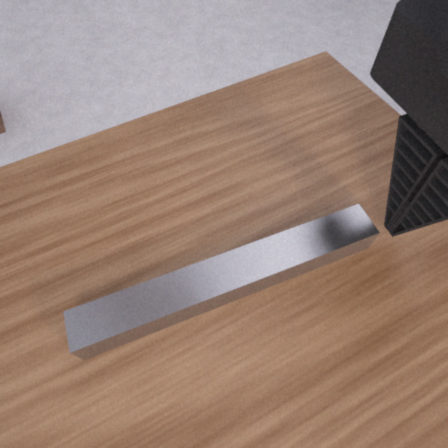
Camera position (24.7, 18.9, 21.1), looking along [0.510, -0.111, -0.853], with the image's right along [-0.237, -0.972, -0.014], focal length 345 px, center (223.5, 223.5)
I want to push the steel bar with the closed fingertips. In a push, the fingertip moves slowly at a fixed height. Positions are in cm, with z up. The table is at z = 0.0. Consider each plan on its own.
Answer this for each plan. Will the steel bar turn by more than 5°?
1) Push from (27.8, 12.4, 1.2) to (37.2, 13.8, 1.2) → Yes
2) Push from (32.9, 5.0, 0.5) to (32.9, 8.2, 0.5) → No
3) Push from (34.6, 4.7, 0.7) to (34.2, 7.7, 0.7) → No
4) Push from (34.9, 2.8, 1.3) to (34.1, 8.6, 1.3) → No
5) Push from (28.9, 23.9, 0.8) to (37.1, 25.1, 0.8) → Yes
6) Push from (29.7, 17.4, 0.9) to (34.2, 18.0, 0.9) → Yes
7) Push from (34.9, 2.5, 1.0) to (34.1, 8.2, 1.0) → No
